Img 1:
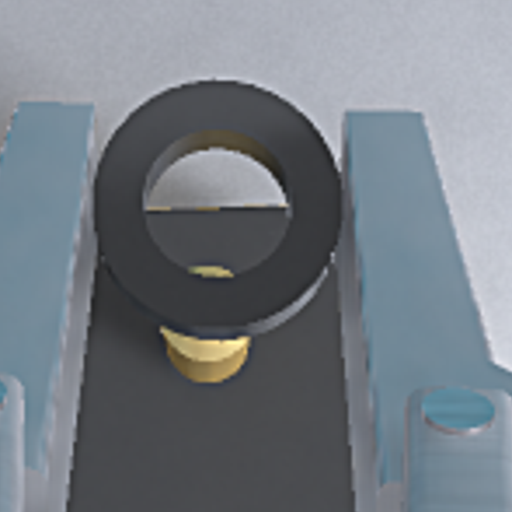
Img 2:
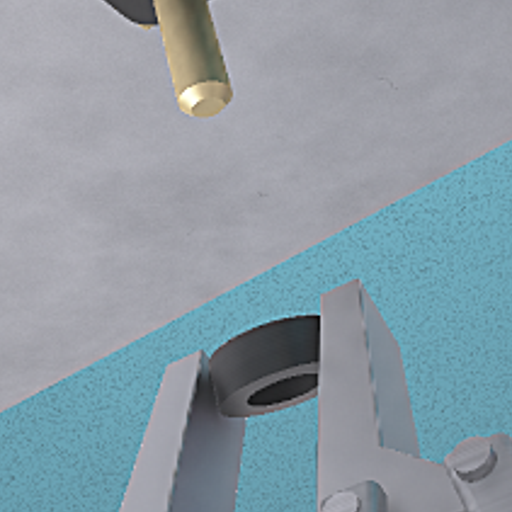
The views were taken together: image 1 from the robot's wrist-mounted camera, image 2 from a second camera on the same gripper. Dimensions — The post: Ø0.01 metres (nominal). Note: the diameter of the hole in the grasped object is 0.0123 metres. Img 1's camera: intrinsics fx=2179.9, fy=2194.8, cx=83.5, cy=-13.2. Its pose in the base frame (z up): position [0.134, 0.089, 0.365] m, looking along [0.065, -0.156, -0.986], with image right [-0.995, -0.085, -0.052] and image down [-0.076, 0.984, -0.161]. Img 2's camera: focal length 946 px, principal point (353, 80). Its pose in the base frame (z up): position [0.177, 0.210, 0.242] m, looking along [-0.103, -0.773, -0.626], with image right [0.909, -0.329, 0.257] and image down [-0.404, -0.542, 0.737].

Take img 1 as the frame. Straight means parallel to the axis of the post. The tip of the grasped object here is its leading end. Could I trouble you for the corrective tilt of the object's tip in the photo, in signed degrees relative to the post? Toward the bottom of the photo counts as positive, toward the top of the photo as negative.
-3°

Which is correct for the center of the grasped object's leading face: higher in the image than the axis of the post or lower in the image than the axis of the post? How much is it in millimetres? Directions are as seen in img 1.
Higher, 3.5 mm
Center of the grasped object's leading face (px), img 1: (216, 219)
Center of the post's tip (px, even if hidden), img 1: (207, 311)
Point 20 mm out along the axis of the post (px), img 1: (207, 291)
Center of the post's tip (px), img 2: (208, 107)
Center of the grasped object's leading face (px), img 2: (272, 343)
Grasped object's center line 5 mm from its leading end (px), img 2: (281, 374)
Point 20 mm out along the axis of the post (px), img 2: (232, 202)
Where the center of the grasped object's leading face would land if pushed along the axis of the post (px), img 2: (213, 117)
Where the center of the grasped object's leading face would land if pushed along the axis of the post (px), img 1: (215, 278)

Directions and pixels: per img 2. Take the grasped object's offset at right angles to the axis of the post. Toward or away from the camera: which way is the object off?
Away from the camera

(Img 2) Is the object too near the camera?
No
